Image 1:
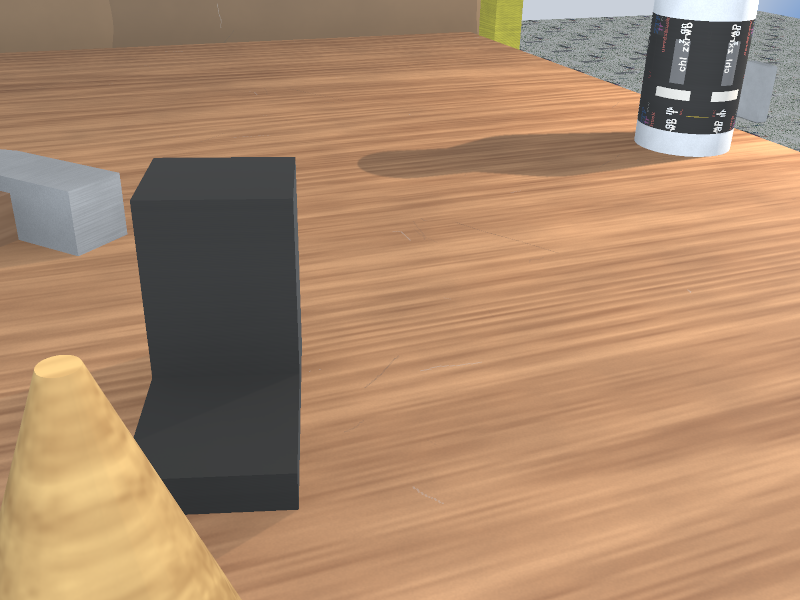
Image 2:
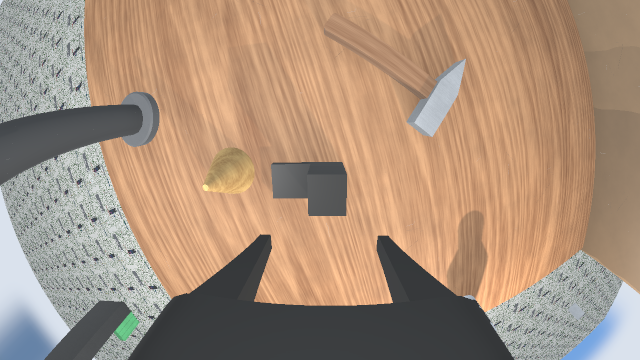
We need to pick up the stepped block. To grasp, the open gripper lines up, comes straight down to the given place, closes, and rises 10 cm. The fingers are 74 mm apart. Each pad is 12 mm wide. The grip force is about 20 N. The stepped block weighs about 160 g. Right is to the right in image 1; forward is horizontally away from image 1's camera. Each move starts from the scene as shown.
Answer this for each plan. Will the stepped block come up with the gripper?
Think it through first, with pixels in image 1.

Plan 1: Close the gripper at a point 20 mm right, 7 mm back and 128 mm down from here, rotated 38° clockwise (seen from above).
Open fingertips: (197, 310) and (350, 233)
Their height above the table: 47 mm
Way in: clear.
The fingers overlap it by 27 mm from their tips.
They meet a corner or a slope.
That's too steep for friction to hold.
Answer: No.

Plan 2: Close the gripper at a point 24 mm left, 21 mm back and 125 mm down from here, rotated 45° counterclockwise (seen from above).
Open fingertips: (66, 243) and (209, 313)
Their height above the table: 50 mm
Way in: clear.
The fingers overlap it by 24 mm from their tips.
They meet a corner or a slope.
That's too steep for friction to hold.
Answer: No.

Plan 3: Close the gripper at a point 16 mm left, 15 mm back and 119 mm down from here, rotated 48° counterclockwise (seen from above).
Open fingertips: (91, 220) and (246, 282)
Their height above the table: 56 mm
Way in: clear.
The fingers overlap it by 18 mm from their tips.
They meet a corner or a slope.
That's too steep for friction to hold.
Answer: No.

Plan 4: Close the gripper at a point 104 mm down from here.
Open fingertips: (231, 154) and (204, 232)
Their height above the table: 71 mm
Way in: clear.
The fingers overlap it by 3 mm from their tips.
Width at the pads: 42 mm
Once gripped, the pads press on it head-on.
Weight: about 160 g
Center of mass: (225, 307), 10 mm horizontally from the middle of where it's gripped
The pads can hold that.
Answer: Yes.

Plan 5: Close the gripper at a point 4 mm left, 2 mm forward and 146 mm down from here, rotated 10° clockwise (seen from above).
Open fingertips: (182, 358) and (246, 260)
Their height above the table: 29 mm
Way in: clear.
The fingers overlap it by 45 mm from their tips.
Width at the pads: 45 mm
Once gripped, the pads press on it about 10° from head-on.
Weight: about 160 g
Center of mass: (225, 307), 10 mm horizontally from the middle of where it's gripped
The pads can hold that.
Answer: Yes.

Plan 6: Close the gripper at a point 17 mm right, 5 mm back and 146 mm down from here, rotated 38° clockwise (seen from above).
Open fingertips: (196, 360) and (344, 277)
Their height above the table: 29 mm
Way in: clear.
The fingers overlap it by 45 mm from their tips.
They meet a corner or a slope.
That's too steep for friction to hold.
Answer: No.
